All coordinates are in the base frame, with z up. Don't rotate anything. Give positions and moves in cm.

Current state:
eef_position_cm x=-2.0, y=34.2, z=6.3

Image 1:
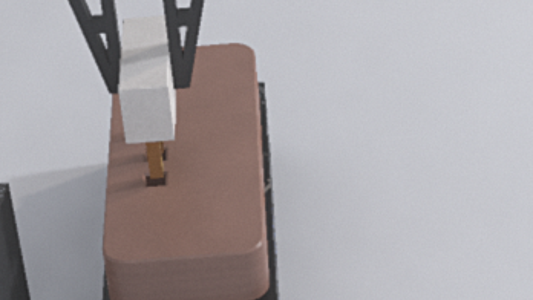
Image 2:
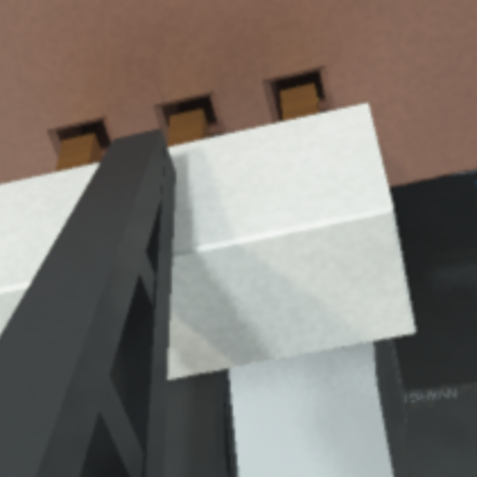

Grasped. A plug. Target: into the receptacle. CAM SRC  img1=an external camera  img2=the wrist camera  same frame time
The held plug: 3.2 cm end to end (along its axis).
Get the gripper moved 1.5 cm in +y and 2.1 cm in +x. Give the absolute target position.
x=0.1, y=35.7, z=6.3
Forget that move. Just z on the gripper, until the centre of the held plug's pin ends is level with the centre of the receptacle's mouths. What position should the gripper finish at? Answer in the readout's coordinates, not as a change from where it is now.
x=-2.0, y=34.2, z=6.1
